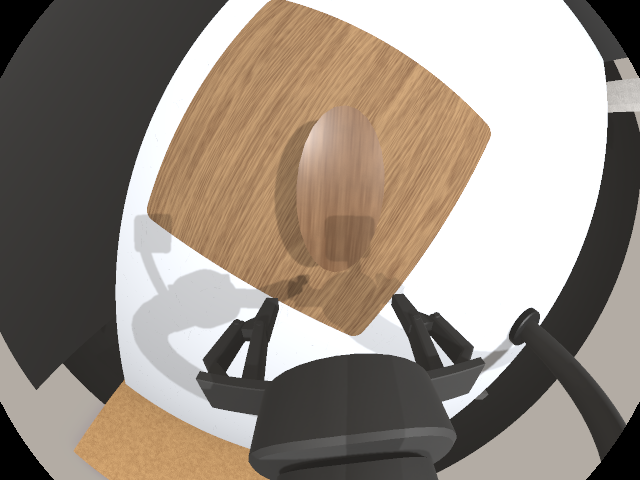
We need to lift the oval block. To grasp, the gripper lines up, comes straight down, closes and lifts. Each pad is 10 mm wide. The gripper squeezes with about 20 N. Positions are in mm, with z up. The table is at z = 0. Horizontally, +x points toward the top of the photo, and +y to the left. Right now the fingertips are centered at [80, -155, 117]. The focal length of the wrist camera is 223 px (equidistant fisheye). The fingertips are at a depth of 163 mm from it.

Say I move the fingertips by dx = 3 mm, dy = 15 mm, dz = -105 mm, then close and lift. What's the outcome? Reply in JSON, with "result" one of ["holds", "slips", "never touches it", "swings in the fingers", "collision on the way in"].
{"result": "collision on the way in"}
